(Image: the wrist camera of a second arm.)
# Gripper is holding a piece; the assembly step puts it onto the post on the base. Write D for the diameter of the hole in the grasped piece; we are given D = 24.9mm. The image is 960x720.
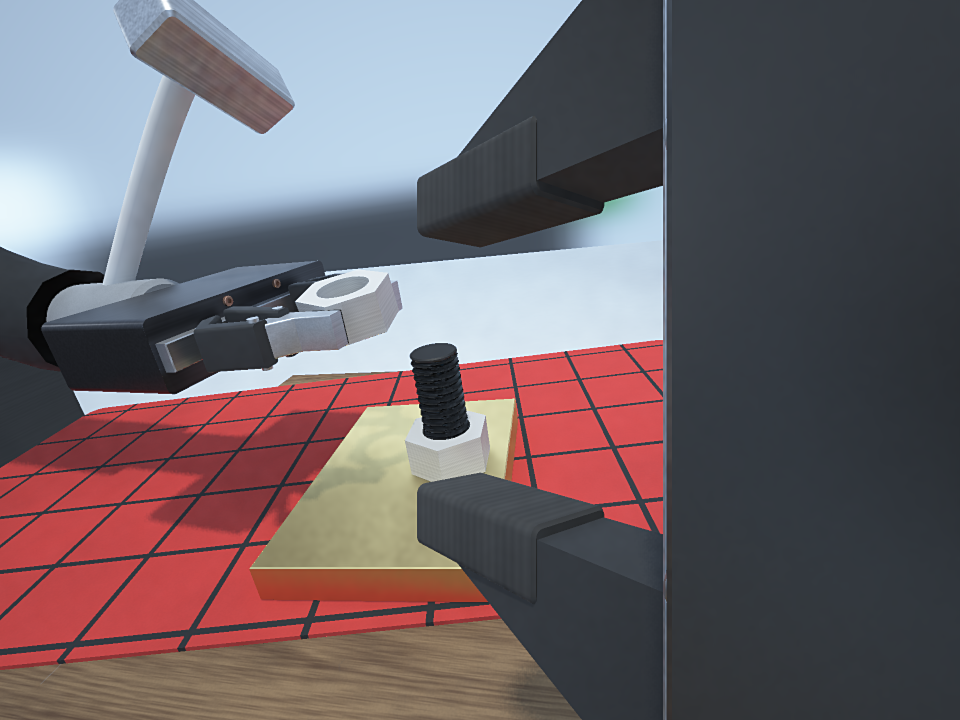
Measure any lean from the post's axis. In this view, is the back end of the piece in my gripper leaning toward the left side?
Yes
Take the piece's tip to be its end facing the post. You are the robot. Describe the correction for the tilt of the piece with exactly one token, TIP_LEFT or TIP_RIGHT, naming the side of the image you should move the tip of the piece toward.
TIP_LEFT
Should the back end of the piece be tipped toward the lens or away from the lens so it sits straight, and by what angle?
Away from the lens, 8.3°
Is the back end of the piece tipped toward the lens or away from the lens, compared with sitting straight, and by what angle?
Toward the lens, 8.3°
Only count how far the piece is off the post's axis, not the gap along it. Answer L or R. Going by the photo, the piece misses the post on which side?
L
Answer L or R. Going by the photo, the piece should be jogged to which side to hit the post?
R
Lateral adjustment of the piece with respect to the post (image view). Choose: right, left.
Right
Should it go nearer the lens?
Yes
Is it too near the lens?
No
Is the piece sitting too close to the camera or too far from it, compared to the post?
Too far
